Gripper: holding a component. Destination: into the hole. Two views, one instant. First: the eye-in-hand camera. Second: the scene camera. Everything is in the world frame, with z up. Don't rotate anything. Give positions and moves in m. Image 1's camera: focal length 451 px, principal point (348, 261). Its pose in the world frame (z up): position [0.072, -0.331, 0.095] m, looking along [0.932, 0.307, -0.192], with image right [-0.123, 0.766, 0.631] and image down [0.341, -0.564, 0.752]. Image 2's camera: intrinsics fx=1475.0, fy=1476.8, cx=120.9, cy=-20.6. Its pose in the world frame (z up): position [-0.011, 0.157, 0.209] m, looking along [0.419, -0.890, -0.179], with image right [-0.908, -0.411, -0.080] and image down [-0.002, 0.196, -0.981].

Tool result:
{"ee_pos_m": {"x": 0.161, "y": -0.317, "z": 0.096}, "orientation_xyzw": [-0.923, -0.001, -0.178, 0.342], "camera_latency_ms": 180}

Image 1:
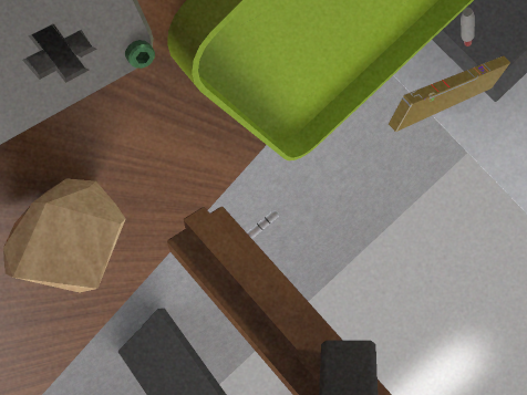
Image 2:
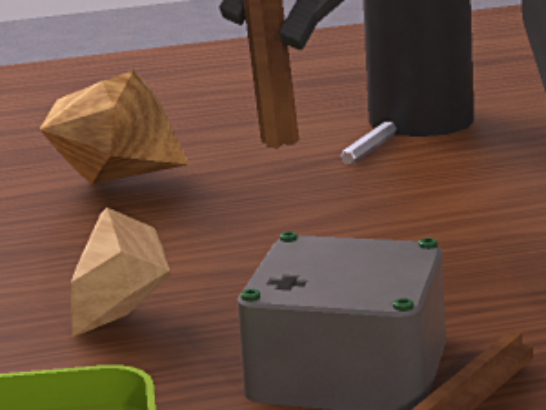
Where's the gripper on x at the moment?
0.161

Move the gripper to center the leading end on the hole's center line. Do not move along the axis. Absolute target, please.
{"x": 0.162, "y": -0.317, "z": 0.096}
